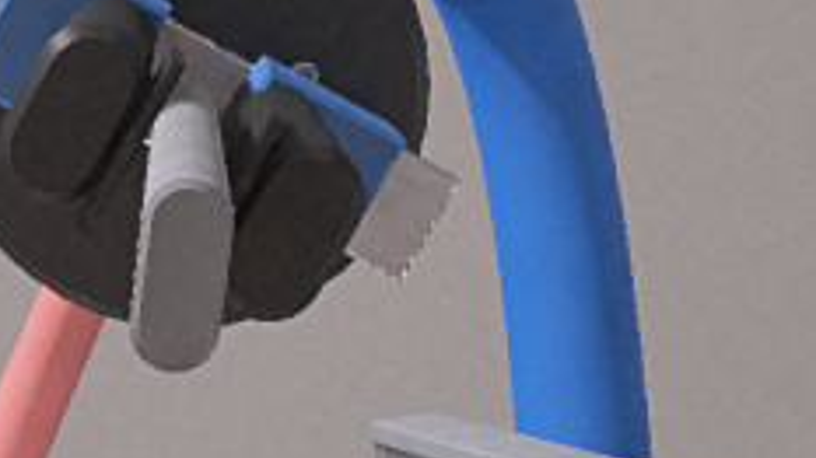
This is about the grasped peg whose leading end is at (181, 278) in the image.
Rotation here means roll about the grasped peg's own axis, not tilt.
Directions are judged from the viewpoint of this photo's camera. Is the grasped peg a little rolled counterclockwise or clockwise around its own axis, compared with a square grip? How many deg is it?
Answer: 22° counterclockwise
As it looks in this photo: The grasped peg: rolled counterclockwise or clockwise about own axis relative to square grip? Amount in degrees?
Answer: 22° counterclockwise
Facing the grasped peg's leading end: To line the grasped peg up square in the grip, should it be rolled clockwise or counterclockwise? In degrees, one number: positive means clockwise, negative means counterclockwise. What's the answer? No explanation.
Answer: 22
